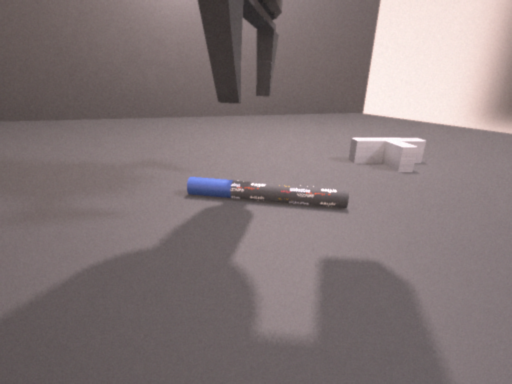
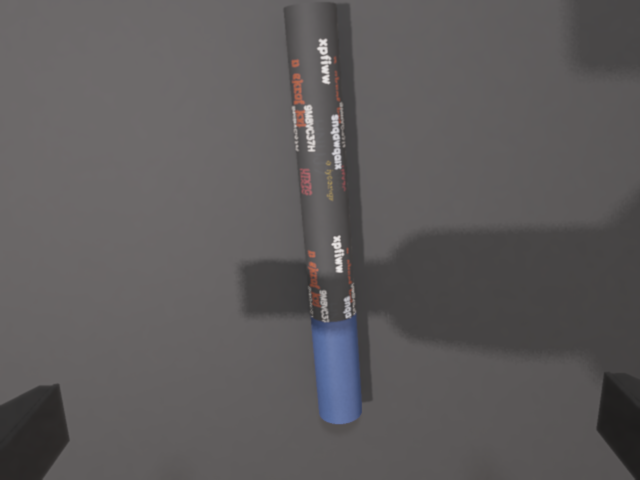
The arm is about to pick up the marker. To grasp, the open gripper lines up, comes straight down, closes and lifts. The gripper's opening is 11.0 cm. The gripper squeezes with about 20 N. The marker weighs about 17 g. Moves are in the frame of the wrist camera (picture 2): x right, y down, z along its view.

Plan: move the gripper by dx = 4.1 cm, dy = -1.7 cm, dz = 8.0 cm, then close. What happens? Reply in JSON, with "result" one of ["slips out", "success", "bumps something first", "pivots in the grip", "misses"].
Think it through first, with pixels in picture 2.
Open fingertips: (288, 292) and (599, 284)
Their height above the table: 0.5 cm
Way in: clear.
The fingers overlap it by 1.1 cm from their tips.
Width at the pads: 2.0 cm
Once gripped, the pads press on it head-on.
Weight: about 17 g
Center of mass: (327, 231), 2.5 cm horizontally from the middle of where it's gripped
The pads can hold that.
Answer: {"result": "success"}

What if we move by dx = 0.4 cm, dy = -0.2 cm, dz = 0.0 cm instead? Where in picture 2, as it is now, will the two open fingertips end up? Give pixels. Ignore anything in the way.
(86, 401) and (621, 390)
